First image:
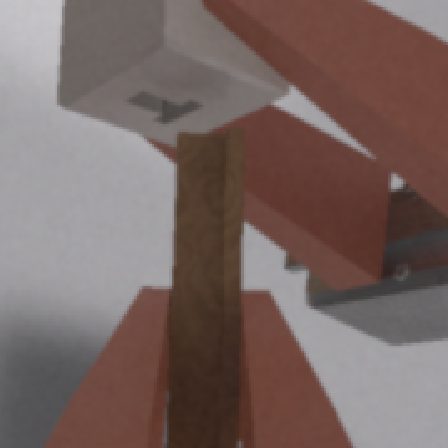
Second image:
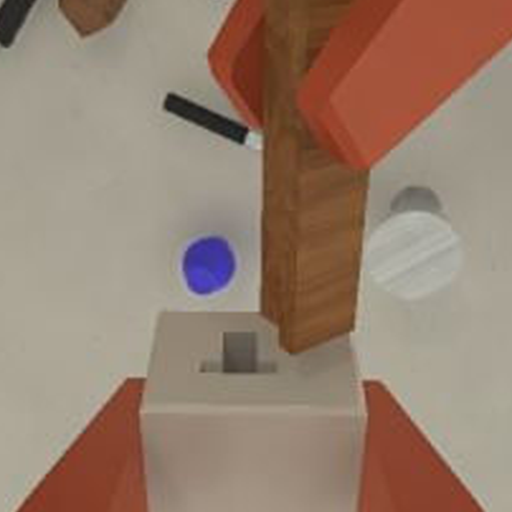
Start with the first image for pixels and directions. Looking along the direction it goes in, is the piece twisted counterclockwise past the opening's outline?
Yes.

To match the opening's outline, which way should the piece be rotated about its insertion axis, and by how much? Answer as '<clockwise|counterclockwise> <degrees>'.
clockwise 37

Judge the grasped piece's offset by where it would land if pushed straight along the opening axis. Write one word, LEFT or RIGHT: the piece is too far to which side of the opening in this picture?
RIGHT

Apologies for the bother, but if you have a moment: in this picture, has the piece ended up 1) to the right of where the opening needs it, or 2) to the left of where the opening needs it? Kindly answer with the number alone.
1

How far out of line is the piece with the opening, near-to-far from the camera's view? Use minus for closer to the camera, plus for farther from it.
-4.7 mm

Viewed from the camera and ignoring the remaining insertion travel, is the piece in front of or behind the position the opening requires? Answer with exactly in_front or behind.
in_front
